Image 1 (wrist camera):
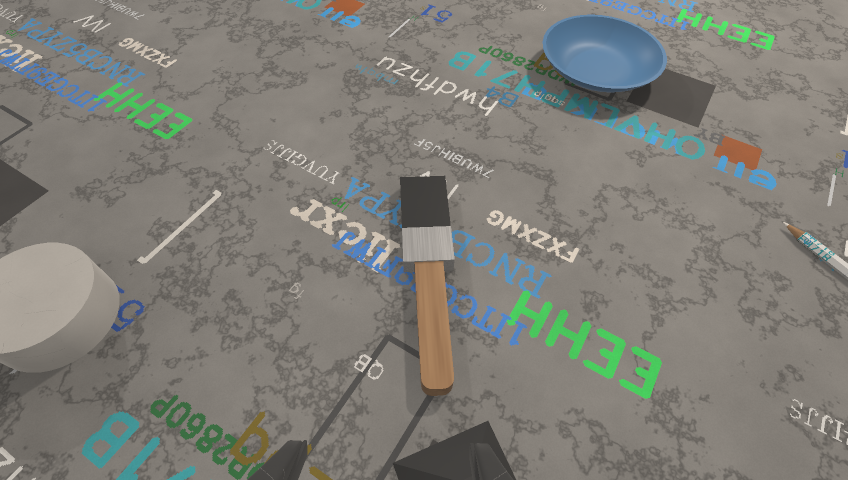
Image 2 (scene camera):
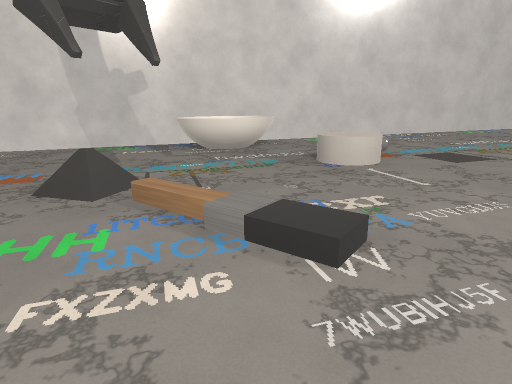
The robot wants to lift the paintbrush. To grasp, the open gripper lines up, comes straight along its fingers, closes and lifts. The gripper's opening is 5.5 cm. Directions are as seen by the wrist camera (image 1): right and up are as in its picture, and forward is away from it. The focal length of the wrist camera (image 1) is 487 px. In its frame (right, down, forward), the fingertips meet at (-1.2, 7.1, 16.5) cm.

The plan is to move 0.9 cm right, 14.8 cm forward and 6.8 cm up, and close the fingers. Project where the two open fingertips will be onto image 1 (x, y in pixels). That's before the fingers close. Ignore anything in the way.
(376, 243) and (461, 244)

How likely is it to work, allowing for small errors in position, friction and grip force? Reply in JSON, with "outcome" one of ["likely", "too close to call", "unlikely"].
{"outcome": "too close to call"}
